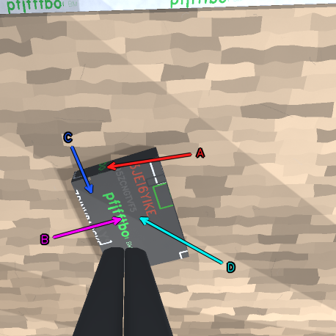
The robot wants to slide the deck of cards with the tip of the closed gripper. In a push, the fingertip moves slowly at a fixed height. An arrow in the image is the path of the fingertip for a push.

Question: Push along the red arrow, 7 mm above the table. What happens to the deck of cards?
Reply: It slides, and turns counterclockwise by about 35° (seen from above).
